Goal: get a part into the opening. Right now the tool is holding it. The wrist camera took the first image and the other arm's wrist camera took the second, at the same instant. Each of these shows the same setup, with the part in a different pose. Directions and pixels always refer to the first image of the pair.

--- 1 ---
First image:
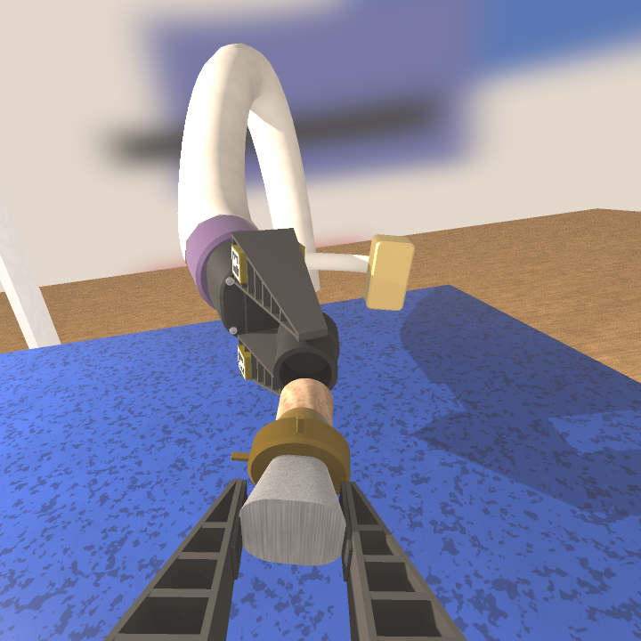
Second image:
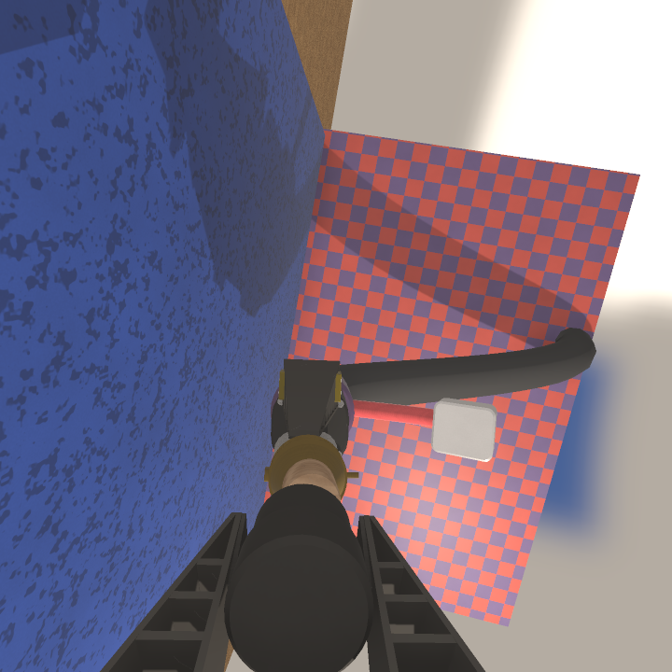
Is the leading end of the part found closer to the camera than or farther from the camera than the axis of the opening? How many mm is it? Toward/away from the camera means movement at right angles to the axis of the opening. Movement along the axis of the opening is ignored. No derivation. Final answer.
closer, 3 mm

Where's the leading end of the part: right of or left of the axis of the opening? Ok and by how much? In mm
right, 1 mm
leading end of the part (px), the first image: (306,397)
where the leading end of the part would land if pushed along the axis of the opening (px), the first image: (308,369)
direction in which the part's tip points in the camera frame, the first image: [0.07, -0.51, 0.86]

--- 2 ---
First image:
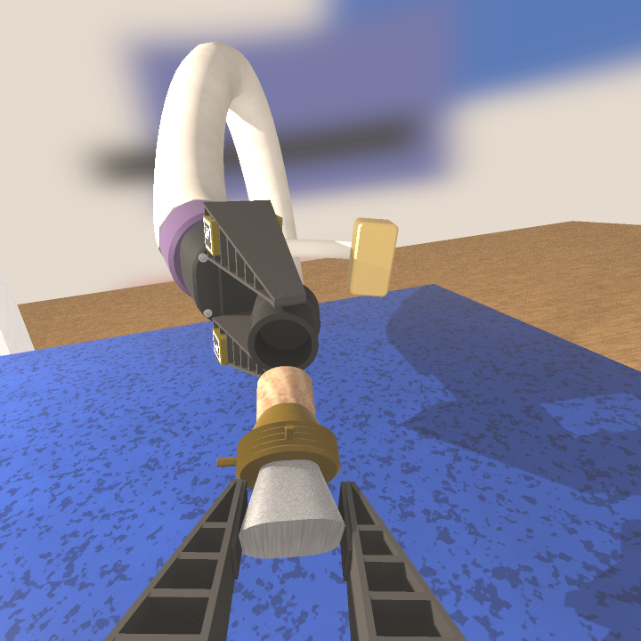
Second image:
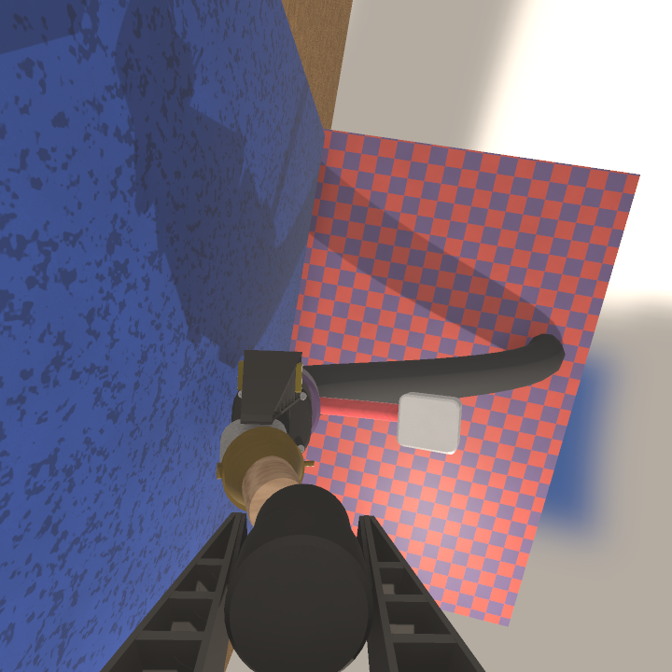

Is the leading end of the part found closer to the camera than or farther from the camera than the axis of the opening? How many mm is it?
farther, 8 mm

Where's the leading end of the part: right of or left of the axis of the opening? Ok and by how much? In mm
right, 2 mm
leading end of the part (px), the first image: (284,382)
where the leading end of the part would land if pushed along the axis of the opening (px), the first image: (286,362)
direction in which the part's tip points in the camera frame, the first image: [-0.09, -0.68, 0.73]

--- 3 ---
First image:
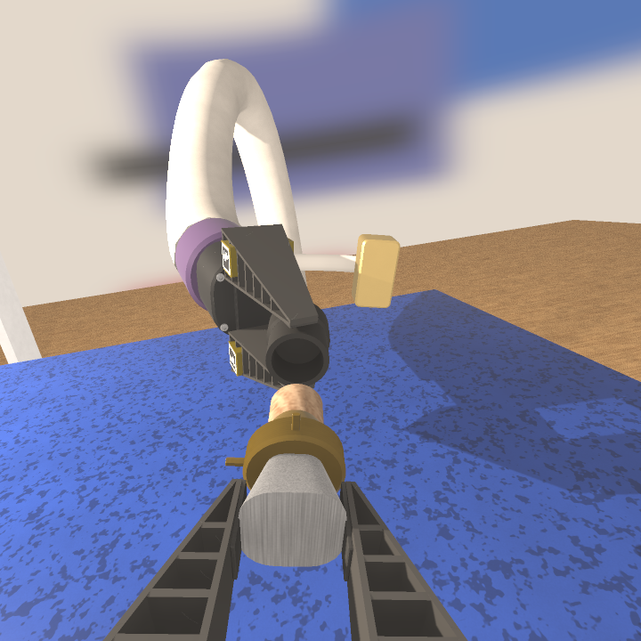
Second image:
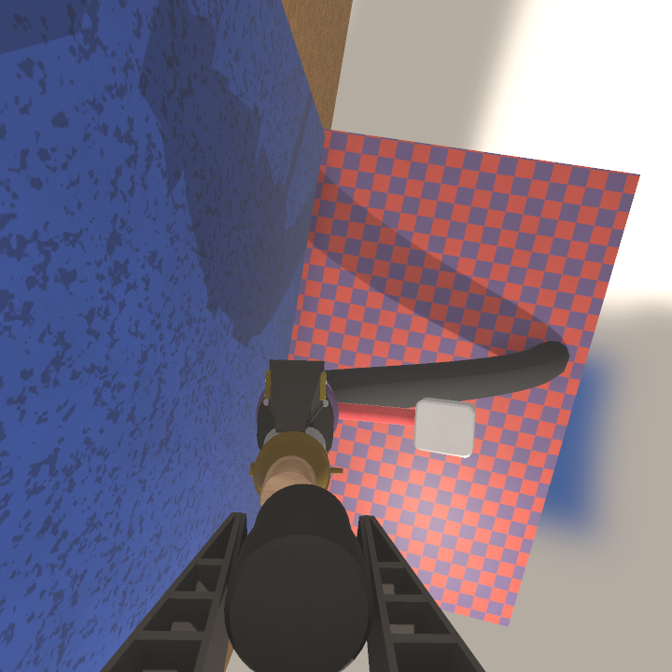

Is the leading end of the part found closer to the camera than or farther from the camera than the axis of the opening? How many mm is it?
farther, 6 mm

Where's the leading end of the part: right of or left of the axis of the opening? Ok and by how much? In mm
0 mm
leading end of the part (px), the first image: (296,403)
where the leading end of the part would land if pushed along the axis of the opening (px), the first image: (297,371)
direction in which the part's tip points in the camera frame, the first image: [-0.01, -0.44, 0.90]
